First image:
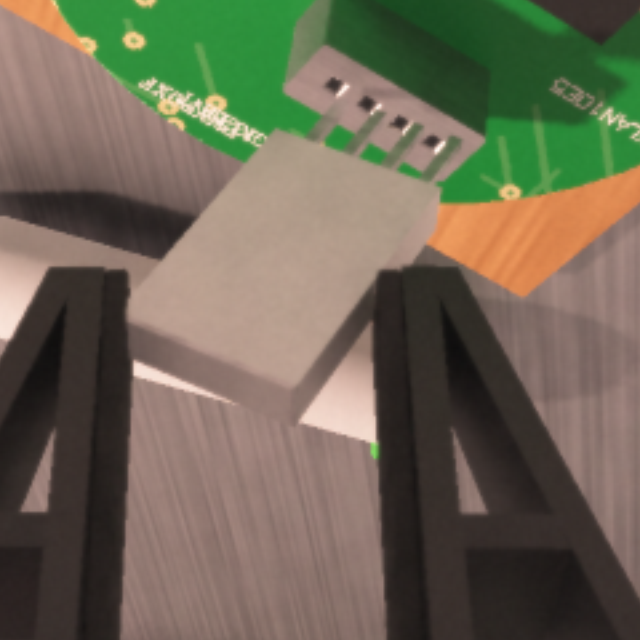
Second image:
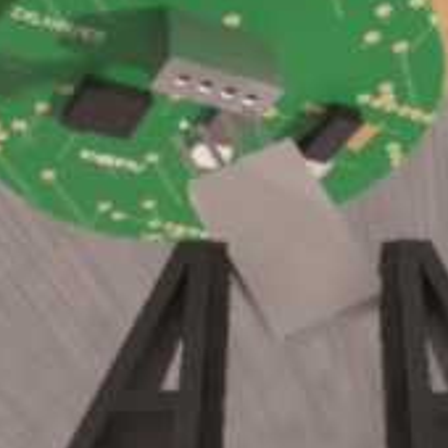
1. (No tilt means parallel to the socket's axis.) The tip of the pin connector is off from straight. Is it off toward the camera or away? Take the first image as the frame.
away
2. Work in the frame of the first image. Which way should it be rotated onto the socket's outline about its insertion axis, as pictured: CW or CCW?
CW
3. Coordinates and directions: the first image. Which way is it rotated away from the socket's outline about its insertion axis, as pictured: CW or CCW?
CCW
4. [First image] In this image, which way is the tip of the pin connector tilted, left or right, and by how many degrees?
Right, 20.8 degrees
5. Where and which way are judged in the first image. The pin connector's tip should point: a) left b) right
a
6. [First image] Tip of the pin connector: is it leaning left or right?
Right.
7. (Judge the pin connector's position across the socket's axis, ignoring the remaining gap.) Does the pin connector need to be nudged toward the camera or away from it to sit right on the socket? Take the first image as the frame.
Away from it
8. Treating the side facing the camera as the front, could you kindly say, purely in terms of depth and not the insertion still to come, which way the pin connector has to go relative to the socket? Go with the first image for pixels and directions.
Toward the back
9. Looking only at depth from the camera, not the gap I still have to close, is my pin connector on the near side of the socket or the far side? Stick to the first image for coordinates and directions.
It's on the near side.
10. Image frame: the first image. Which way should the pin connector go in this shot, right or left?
It should go left.
